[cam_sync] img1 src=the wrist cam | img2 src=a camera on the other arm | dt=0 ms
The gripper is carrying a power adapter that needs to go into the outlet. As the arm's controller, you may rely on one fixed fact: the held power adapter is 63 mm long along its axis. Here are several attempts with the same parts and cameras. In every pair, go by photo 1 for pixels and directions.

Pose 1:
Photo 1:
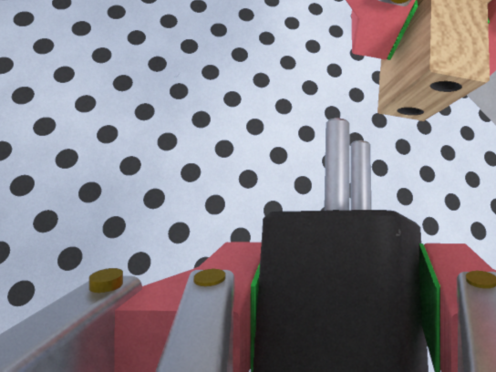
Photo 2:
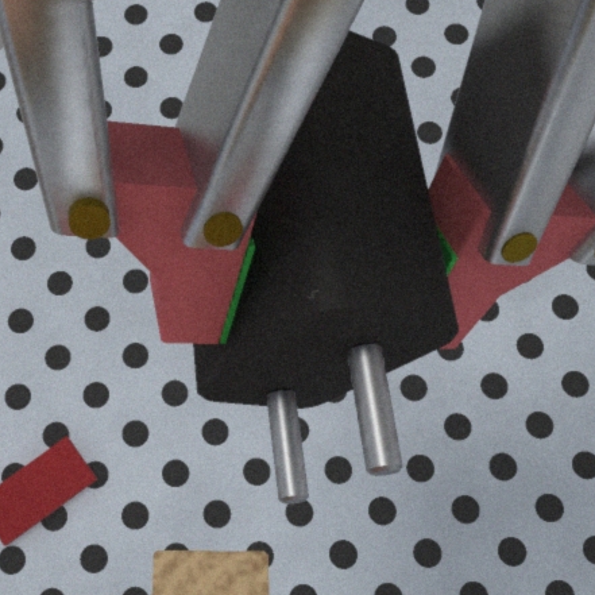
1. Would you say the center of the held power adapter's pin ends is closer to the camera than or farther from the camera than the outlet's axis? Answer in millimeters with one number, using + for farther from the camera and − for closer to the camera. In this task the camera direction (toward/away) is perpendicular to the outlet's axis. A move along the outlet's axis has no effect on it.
-5.2

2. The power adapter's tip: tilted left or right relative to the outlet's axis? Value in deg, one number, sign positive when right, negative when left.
-5

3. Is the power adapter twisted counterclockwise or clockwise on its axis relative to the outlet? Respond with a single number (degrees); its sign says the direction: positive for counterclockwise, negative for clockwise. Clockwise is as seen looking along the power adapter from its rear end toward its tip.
+29

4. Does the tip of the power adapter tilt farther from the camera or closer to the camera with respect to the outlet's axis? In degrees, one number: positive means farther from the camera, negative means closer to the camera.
-1

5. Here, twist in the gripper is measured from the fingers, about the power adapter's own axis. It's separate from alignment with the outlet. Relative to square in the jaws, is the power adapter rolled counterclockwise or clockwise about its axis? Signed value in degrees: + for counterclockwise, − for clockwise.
+14

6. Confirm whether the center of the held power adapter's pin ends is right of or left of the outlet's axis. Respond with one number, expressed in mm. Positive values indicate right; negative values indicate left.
-15.5

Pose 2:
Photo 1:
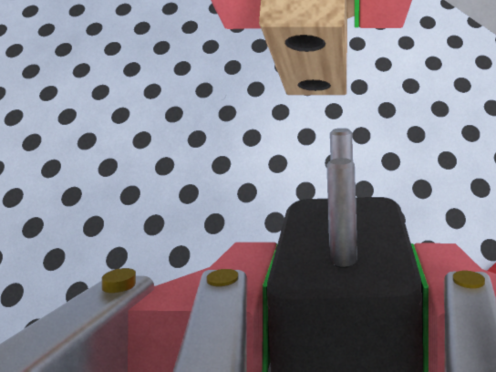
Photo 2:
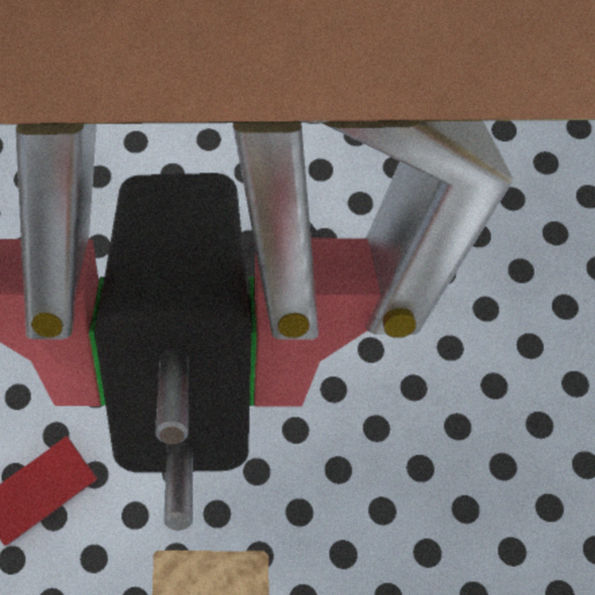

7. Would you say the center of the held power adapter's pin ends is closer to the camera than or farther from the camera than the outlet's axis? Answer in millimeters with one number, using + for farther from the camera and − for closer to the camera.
+6.9

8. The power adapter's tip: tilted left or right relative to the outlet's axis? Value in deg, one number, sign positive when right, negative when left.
-3

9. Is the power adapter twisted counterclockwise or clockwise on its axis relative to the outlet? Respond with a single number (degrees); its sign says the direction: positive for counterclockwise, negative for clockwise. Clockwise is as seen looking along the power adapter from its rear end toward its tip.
-1

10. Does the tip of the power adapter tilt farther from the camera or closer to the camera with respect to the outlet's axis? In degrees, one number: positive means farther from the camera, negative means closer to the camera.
-29

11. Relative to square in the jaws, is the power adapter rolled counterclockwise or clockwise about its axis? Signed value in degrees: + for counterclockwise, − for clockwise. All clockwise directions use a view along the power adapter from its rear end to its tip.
0

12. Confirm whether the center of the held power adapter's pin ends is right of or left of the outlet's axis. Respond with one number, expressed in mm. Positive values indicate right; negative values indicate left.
+5.6

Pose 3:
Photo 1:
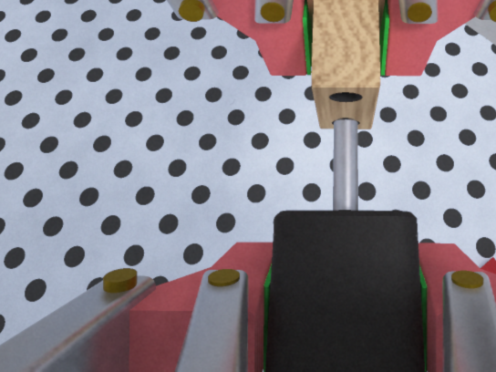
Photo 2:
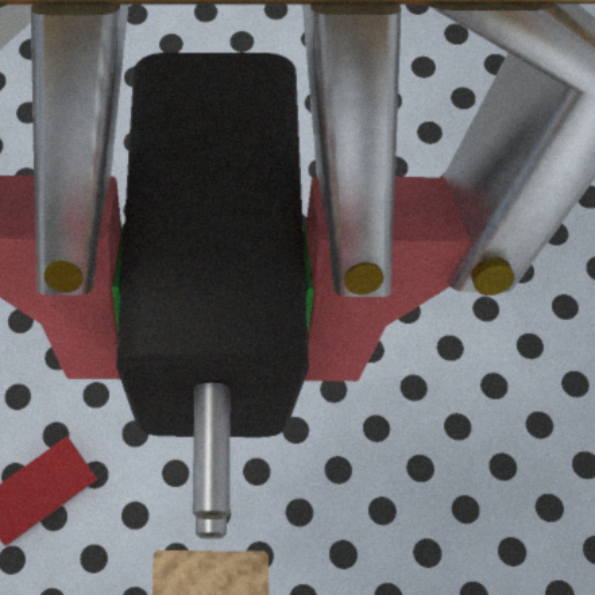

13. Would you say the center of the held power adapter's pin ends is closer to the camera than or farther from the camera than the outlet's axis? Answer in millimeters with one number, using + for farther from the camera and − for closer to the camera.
0.0

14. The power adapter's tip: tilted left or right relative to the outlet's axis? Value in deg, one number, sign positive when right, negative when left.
0

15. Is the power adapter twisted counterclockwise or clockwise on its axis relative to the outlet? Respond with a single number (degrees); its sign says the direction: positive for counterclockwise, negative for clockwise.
0

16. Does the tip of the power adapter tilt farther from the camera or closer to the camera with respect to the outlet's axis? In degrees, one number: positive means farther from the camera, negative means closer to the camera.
0

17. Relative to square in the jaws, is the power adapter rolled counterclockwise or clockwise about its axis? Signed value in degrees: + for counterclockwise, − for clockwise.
0

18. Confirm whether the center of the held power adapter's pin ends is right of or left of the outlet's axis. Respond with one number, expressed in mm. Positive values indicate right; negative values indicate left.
0.0

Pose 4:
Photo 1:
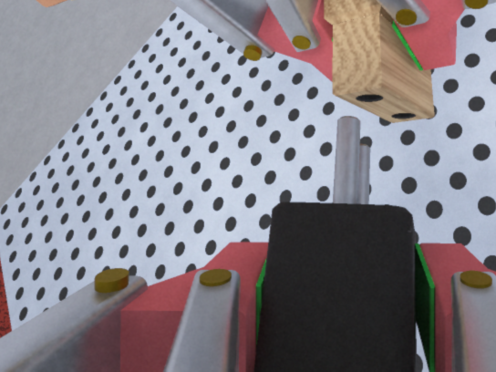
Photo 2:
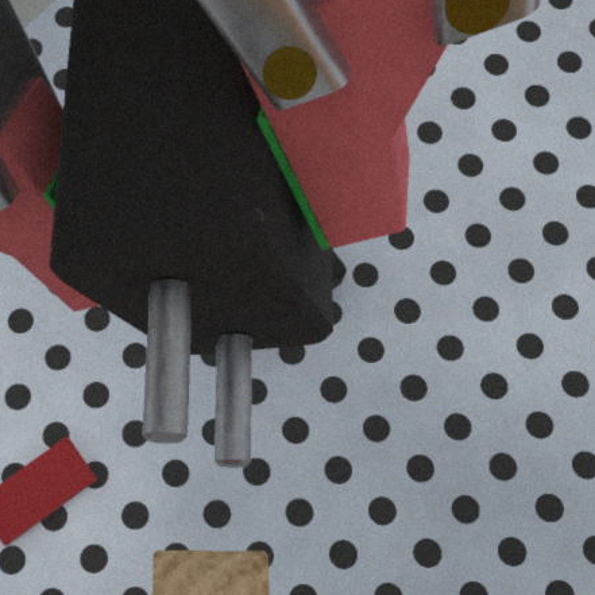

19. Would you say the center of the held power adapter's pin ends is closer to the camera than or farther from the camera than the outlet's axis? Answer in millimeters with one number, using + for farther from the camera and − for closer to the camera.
-16.8

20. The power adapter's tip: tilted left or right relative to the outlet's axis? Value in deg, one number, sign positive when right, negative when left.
+3

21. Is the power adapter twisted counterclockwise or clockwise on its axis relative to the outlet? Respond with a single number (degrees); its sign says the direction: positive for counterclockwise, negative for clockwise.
-22

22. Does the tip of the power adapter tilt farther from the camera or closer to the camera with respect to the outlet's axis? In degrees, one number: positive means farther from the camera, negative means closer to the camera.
+4

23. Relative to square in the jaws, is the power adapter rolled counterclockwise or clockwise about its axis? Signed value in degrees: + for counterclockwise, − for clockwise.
+8

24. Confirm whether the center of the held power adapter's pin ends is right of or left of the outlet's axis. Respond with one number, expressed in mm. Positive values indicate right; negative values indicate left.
-7.3

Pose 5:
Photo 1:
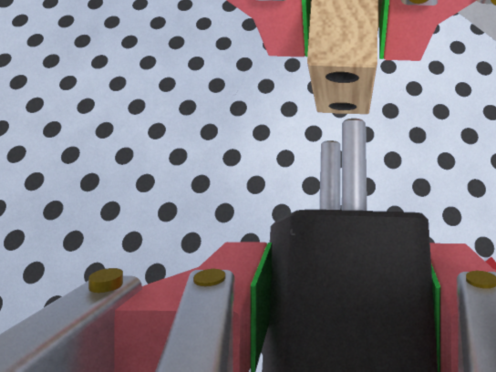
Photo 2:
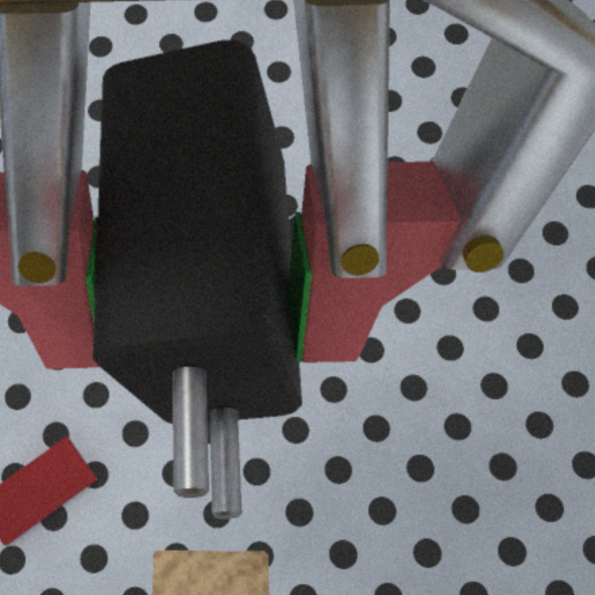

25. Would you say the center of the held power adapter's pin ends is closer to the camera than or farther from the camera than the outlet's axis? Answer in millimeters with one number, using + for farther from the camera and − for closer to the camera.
+2.3

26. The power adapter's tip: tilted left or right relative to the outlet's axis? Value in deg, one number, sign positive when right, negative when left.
-2

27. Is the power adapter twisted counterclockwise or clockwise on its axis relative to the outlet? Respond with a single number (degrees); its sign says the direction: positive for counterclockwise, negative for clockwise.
-15

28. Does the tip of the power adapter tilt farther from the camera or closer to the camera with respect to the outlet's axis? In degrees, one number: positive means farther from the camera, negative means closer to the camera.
0

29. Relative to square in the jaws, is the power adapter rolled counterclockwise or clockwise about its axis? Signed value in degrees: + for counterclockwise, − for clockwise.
-15

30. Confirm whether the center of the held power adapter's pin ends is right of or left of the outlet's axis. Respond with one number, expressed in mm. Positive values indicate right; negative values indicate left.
+0.1

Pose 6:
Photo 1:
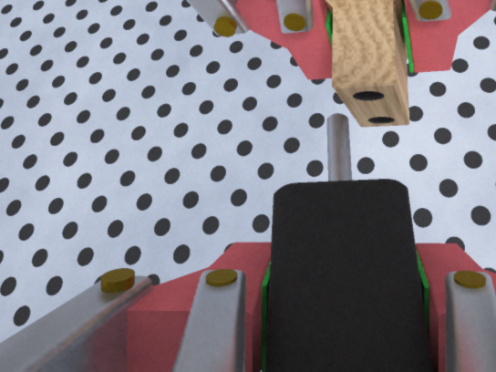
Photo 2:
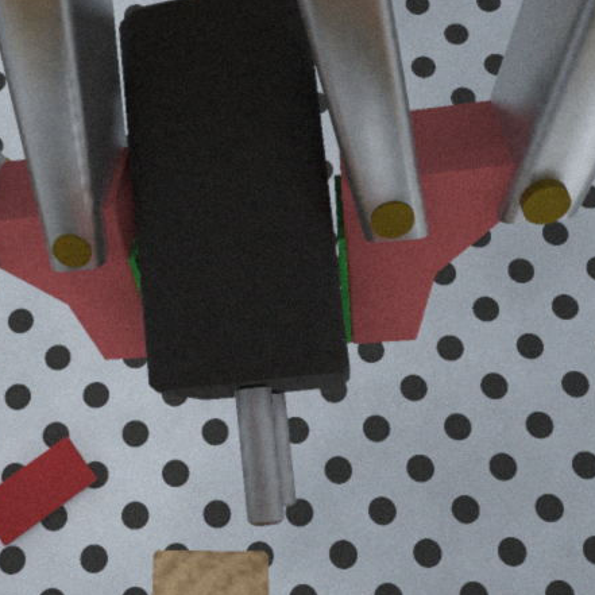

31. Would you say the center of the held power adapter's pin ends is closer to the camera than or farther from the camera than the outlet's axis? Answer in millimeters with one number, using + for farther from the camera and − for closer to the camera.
+1.8

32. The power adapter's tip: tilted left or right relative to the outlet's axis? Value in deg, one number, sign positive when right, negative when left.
-3

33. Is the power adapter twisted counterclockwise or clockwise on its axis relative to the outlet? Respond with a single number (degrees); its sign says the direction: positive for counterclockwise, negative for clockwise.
-11

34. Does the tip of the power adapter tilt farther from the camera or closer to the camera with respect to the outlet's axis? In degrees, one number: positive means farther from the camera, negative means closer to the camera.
+15

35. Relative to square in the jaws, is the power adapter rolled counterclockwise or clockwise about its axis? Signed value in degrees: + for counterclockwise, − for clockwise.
0

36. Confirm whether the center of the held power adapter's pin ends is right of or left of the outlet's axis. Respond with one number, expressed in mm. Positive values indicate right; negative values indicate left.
-8.1
